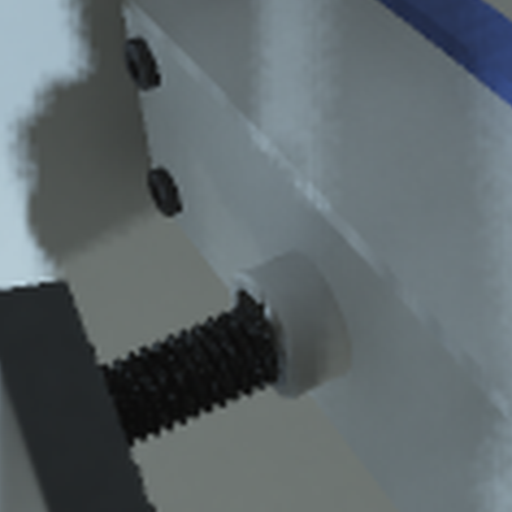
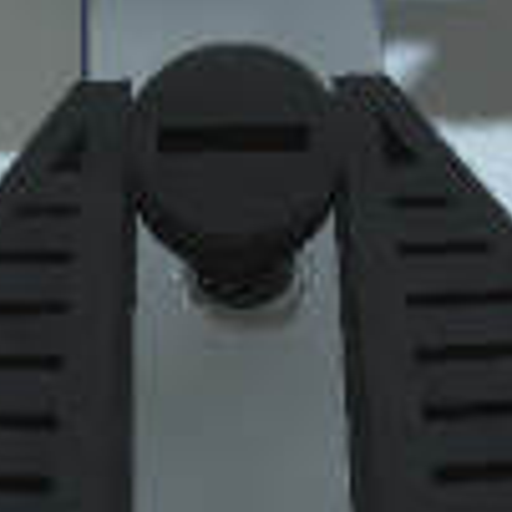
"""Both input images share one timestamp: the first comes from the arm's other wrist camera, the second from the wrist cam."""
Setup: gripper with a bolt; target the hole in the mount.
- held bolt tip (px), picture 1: [259, 343]
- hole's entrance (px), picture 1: [260, 338]
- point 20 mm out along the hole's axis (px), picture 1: [53, 429]
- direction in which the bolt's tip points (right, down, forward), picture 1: [0.91, -0.38, 0.15]
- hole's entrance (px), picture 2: [243, 257]
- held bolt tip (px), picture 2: [236, 256]
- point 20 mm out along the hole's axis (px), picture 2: [243, 182]
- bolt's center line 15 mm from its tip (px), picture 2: [235, 202]
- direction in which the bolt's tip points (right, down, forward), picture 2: [0.00, 0.44, 0.90]
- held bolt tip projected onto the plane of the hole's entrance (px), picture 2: [236, 256]
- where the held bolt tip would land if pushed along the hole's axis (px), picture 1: [260, 342]
